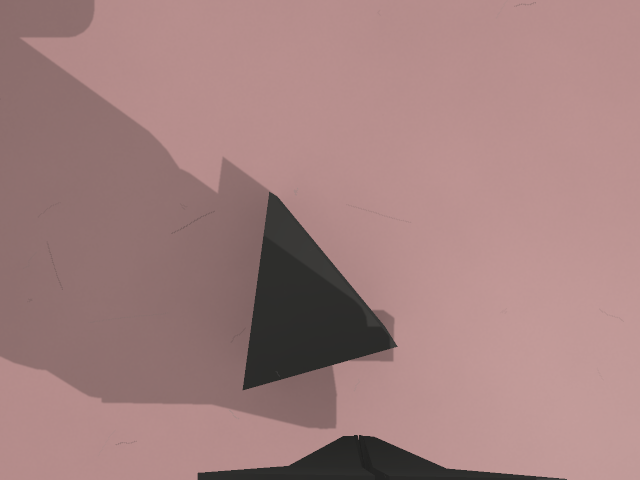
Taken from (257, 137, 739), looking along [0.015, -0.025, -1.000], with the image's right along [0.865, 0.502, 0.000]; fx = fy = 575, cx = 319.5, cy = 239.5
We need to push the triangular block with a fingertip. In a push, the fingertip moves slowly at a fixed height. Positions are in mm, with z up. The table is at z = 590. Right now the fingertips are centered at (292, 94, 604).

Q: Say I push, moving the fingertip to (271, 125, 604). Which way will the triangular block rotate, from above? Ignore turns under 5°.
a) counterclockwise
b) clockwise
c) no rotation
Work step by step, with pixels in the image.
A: The push goes from (357, 453) to (343, 296).
In the image, it goes mostly up.
The center of mass is at (304, 302).
The push's line passes right of the center of mass.
Pushing up, right of the center of mass, turns it counterclockwise.
Answer: a

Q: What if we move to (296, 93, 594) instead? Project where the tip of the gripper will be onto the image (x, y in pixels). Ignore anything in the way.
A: (364, 447)
